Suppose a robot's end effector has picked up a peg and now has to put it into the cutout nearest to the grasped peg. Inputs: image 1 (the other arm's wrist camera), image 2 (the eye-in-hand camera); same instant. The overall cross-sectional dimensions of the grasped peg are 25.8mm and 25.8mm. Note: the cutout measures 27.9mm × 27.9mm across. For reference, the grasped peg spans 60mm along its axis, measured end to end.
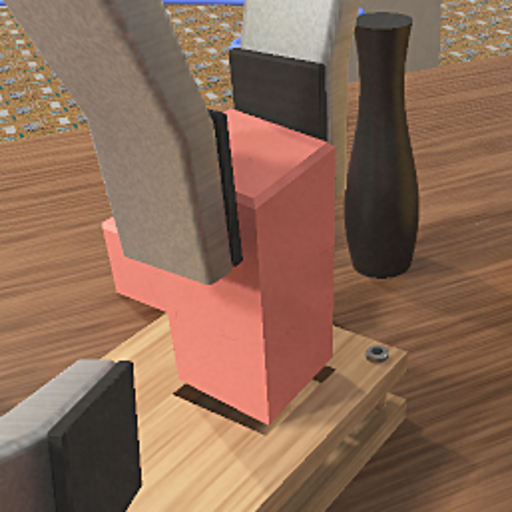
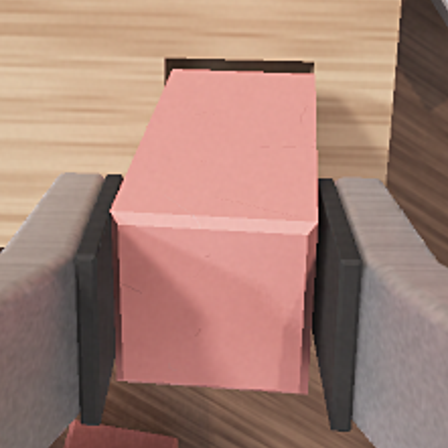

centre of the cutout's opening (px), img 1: (255, 381)
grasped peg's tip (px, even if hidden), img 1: (257, 371)
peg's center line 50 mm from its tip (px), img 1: (244, 193)
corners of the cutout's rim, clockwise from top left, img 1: (171, 394), (246, 334), (336, 369), (266, 436)
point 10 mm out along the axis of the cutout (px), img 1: (251, 347)
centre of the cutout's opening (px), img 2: (237, 131)
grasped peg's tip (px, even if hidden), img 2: (242, 135)
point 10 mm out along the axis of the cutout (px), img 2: (237, 147)
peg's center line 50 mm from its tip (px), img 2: (217, 272)
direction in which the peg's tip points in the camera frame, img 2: [0.11, -0.38, 0.92]
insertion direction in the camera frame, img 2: [0.03, -0.29, 0.96]
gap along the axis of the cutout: 2.4 mm
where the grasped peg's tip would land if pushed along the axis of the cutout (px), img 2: (242, 131)
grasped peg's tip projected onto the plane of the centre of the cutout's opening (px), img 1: (258, 379)

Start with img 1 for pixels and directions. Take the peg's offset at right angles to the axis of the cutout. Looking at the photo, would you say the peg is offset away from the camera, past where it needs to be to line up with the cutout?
Yes

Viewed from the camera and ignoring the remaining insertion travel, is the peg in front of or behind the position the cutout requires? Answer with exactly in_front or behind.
behind

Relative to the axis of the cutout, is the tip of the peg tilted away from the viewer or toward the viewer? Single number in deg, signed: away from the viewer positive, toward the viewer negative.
+8

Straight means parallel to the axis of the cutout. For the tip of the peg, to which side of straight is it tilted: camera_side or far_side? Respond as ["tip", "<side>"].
["tip", "far_side"]

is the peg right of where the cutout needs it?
yes

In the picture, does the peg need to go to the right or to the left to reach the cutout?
It needs to go to the left.

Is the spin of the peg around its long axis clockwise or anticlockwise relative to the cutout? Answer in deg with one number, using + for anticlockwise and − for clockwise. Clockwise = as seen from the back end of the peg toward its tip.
+1

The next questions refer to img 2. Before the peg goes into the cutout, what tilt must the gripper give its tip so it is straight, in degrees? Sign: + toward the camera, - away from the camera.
-6°

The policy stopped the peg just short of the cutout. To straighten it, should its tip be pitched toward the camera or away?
Its tip should be pitched away from the camera.

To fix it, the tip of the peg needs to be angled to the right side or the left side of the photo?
It needs to be angled to the left side.

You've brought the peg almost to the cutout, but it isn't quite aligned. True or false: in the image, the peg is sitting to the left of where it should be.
False

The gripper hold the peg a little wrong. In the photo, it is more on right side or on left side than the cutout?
Right side
